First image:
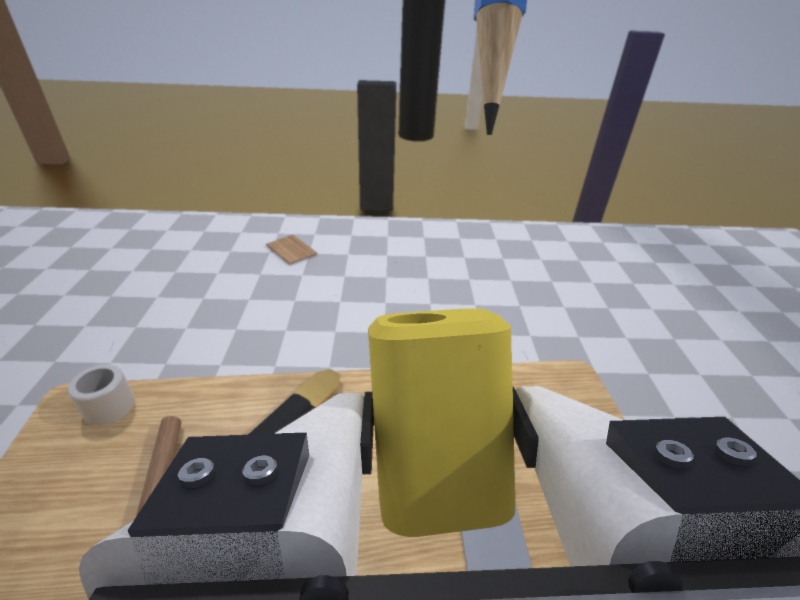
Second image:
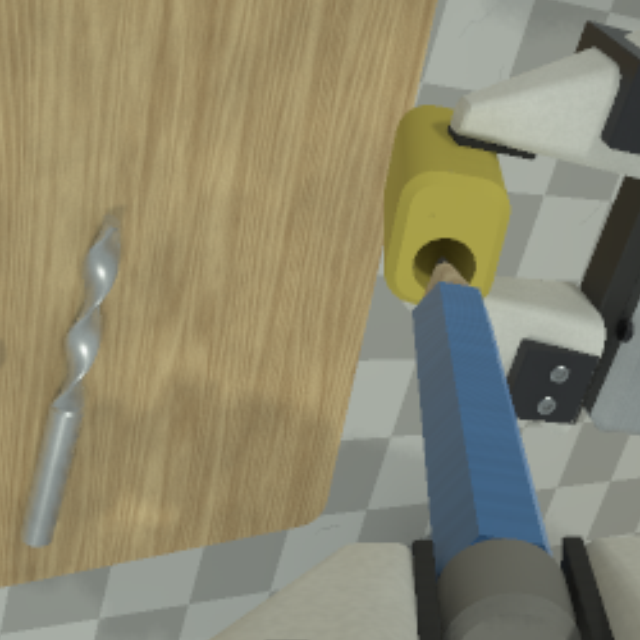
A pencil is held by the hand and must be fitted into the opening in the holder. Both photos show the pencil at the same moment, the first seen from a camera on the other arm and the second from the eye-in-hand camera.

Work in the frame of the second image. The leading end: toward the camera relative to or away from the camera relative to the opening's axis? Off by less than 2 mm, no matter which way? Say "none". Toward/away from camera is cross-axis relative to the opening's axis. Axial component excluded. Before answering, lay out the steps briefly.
The second image: leading end at (442, 260), opening at (444, 266)
The first image: leading end at (489, 134), opening at (416, 318)
Let g be the gap along the axis, d the offset away from the second image's camera, and s the offset to the right in the second image
s ≈ -0.2 mm
In the second image it looks -1.0 mm out along the axis: 0.44 g + 0.9 d = -1.0
In the first image it looks 36.8 mm out along the axis: 0.99 g - 0.07 d - 0.15 s = 36.8
Solving: g = 35.8 mm, d = -18.6 mm
=> Toward
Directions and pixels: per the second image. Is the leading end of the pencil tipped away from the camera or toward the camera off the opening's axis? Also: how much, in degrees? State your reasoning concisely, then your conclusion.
Leading end at (442, 260)
50 mm back along its center line: (468, 409)
If it were straight, that would be at (464, 459)
The difference has a component of 47.8 px toward the camera
At about 7.68 px/mm, that's 47.8 / 7.68 = 6.2 mm
Its rear end leans asin(6.2 / 50) = 7° that way, so its leading end points away from the camera
=> 7° away
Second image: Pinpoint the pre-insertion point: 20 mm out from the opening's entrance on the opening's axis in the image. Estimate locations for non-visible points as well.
(450, 319)
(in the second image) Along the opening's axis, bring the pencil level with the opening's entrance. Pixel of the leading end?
(432, 171)
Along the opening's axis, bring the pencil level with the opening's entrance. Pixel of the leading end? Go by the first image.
(494, 307)
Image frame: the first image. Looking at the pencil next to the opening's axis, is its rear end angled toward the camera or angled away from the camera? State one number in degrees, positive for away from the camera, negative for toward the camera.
+3
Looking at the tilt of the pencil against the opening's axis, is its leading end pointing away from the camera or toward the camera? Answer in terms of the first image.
Toward
